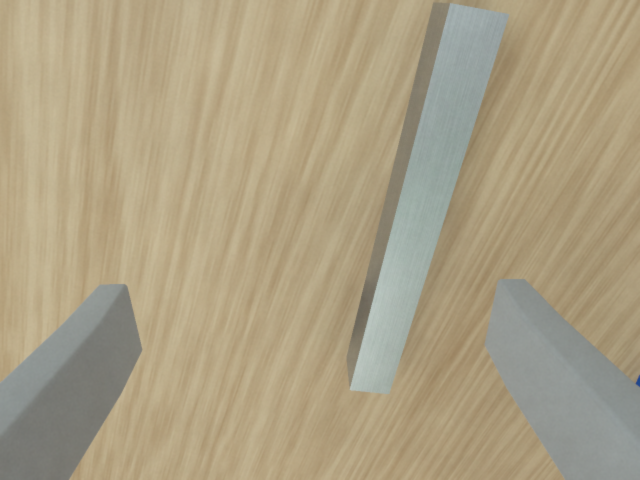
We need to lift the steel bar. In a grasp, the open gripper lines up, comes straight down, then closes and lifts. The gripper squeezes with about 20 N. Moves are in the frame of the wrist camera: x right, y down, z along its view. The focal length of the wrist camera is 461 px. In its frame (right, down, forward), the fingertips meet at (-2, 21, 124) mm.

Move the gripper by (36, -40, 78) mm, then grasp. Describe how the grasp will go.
It's held firmly, and lifts cleanly.

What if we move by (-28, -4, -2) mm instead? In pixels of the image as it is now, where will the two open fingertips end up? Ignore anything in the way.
(28, 306) and (390, 301)
